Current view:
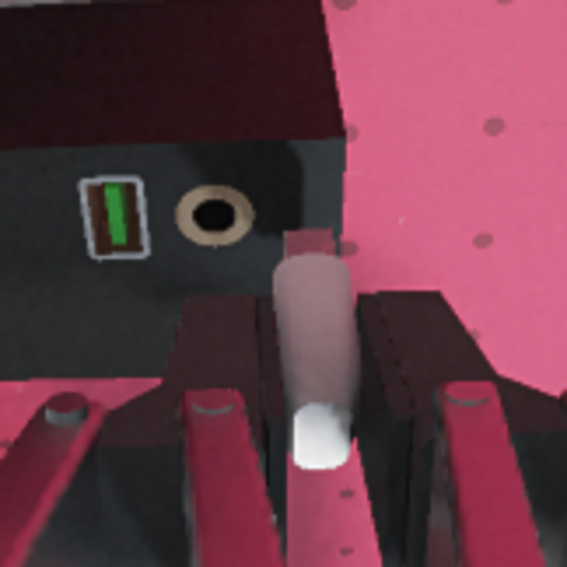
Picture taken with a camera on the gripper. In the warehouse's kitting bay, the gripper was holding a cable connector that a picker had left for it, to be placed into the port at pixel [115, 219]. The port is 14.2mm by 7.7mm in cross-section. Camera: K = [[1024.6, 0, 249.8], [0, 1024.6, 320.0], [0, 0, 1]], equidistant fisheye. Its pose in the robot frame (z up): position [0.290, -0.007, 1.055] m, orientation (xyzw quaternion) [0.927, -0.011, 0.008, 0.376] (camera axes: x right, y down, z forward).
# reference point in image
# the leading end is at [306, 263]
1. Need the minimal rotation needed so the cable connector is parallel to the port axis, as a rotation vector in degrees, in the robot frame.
[0, 0, 0]

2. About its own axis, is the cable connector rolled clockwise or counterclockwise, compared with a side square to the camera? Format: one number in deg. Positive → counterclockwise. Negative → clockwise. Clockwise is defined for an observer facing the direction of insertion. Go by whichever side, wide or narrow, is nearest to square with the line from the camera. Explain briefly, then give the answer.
Across its leading end, its midline runs from [282, 264] to [330, 263]
Square to the camera, that would run from [283, 266] to [330, 261]
So it's rolled about 5° clockwise
=> -5

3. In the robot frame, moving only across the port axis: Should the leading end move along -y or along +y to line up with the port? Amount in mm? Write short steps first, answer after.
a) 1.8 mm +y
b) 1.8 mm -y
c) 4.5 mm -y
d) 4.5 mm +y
Move right ≈ -29.5 mm, along [1.00, -0.05, 0.00]
Move farther from the camera ≈ -3.0 mm, along [-0.05, -1.00, 0.00]
y: -29.5 × -0.05 + -3.0 × -1.0 = 4.5 mm
=> d

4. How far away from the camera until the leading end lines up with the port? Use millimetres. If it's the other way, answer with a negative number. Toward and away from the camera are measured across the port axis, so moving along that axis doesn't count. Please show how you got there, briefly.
Leading end at [306, 263], port at [115, 219]
Gap along the axis ≈ 6.7 mm
Pushed straight in, it lands at [303, 235]
Its miss has a component of 15.0 px farther from the camera
Scale that way ≈ 5.0 px/mm
Offset = 15.0 / 5.0 = 3.0 mm
=> -3.0

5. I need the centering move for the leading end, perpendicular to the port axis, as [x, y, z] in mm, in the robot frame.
[-29.3, 4.4, 0.0]
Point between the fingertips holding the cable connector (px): [314, 363]
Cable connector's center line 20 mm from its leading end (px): [315, 359]
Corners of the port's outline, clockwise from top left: [85, 183], [135, 181], [143, 253], [95, 254]
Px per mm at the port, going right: 6.4
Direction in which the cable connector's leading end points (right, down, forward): [-0.02, -0.70, 0.72]
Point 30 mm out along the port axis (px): [98, 359]
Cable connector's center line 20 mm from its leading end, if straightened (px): [315, 359]
